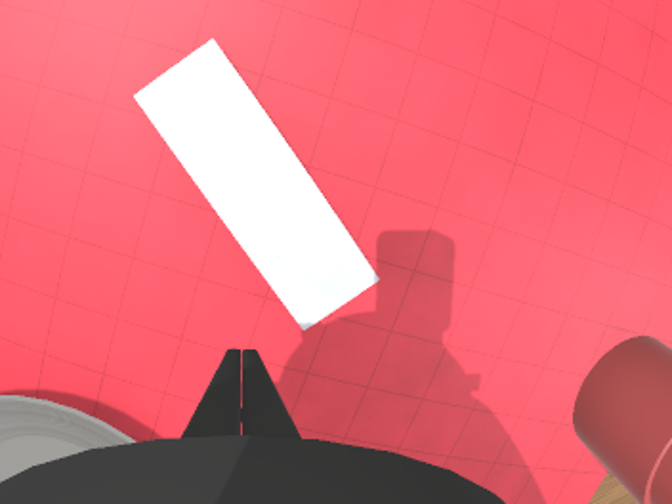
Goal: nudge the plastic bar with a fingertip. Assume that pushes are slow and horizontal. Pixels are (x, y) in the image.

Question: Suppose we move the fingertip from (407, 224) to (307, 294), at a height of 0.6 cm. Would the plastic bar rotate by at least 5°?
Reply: Yes

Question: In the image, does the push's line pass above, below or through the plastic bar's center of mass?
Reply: Below it

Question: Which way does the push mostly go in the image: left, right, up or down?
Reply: left
